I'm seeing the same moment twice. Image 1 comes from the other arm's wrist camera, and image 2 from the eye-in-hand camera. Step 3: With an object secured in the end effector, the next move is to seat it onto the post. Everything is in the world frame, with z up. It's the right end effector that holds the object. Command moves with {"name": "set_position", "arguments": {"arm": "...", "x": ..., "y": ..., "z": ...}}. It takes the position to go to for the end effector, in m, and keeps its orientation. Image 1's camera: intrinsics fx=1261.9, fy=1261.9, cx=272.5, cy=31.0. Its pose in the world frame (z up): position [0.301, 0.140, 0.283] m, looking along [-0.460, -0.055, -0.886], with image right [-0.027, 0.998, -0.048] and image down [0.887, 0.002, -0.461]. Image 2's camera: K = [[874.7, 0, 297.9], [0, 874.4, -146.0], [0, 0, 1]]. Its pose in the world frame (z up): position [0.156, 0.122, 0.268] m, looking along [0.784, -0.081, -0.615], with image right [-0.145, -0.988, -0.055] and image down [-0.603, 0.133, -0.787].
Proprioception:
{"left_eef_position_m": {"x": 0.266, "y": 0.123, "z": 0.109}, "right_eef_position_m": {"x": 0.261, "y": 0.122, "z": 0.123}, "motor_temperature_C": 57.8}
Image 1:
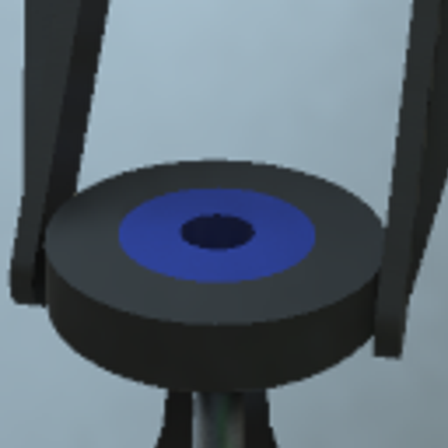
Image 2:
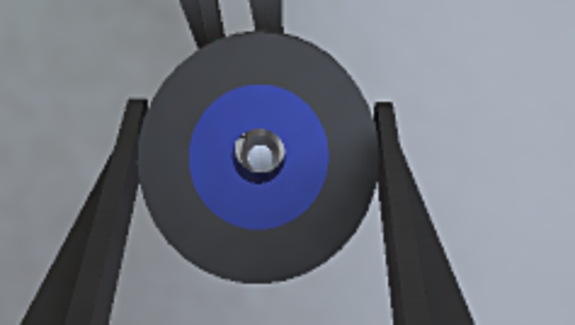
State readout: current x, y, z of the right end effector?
{"x": 0.261, "y": 0.122, "z": 0.123}
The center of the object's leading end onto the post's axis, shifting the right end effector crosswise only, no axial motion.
{"name": "set_position", "arguments": {"arm": "right", "x": 0.259, "y": 0.122, "z": 0.121}}
